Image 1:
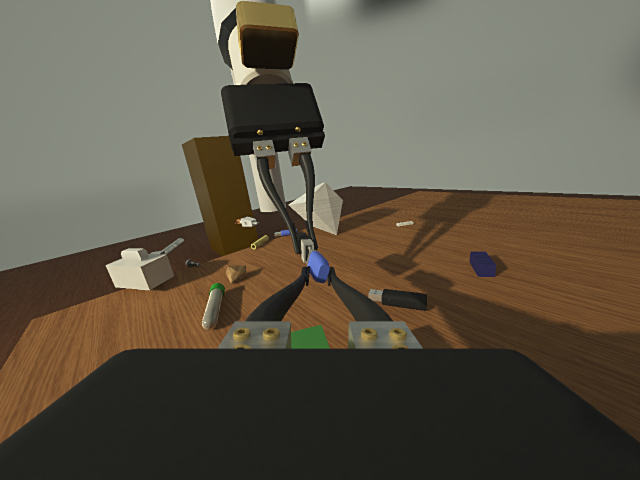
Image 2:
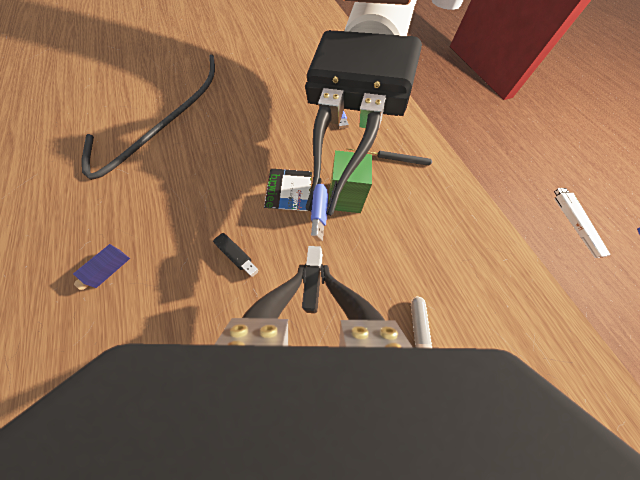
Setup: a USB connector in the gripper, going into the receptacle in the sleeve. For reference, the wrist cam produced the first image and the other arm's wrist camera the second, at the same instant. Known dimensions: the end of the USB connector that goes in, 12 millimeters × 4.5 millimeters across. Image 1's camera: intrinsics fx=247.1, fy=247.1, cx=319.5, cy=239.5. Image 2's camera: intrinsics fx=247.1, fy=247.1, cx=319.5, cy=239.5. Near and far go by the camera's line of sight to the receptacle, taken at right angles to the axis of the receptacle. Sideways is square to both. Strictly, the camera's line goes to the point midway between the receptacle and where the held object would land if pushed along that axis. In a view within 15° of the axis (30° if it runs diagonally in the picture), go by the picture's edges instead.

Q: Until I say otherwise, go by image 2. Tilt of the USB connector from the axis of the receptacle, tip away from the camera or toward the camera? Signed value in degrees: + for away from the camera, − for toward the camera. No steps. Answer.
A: 3
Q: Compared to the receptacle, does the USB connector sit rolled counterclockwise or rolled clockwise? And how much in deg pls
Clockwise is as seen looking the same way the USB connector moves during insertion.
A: Clockwise, 16 degrees
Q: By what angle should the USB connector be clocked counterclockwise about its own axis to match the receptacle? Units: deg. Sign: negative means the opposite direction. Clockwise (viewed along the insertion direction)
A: 16
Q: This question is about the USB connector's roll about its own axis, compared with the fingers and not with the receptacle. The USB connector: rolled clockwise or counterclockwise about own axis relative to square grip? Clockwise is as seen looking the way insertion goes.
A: Clockwise
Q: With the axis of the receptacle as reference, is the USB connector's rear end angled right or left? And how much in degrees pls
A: Left, 1 degree
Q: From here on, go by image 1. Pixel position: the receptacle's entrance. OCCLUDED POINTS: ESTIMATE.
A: (308, 253)
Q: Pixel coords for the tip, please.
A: (310, 256)
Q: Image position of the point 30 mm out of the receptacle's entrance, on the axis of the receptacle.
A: (316, 266)
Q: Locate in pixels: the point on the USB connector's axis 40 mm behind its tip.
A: (323, 273)
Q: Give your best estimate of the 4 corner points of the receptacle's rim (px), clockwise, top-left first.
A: (305, 245), (311, 245), (312, 260), (305, 260)
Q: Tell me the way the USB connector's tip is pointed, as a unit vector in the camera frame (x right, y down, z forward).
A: [-0.22, -0.19, 0.96]
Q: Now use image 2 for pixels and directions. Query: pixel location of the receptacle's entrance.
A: (315, 250)
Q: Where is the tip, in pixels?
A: (317, 238)
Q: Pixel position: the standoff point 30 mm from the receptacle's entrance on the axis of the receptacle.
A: (319, 211)
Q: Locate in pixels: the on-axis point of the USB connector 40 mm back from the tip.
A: (321, 188)
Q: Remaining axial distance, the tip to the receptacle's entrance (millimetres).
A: 9.0 mm
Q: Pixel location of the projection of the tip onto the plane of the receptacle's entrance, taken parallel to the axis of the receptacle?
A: (315, 250)
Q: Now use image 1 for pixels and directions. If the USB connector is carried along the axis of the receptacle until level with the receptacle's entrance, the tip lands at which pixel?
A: (308, 253)
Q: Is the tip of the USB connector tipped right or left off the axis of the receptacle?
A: Left
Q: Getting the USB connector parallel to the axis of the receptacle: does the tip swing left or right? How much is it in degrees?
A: Right, 2 degrees
